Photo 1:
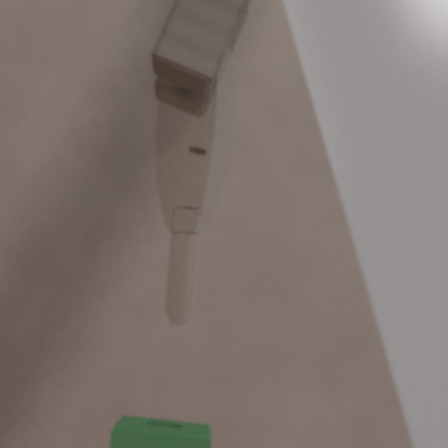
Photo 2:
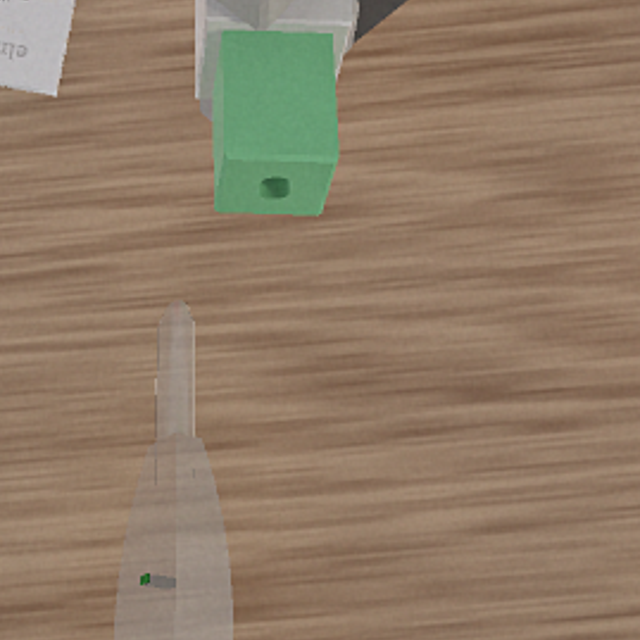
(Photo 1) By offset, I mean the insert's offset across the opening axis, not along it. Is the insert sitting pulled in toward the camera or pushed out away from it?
Pushed out away from the camera, 8 mm.

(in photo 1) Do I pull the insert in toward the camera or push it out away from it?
Pull it in toward the camera, 8 mm.
